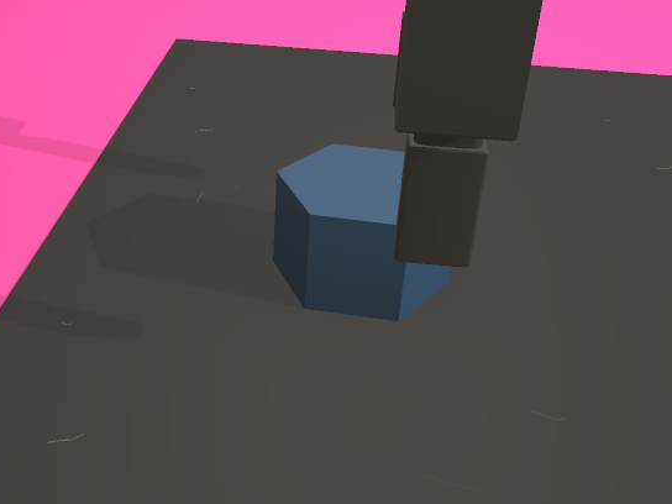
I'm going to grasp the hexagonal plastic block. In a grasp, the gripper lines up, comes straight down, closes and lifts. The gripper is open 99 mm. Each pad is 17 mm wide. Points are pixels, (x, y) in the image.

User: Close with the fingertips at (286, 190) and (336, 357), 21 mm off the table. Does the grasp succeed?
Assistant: No
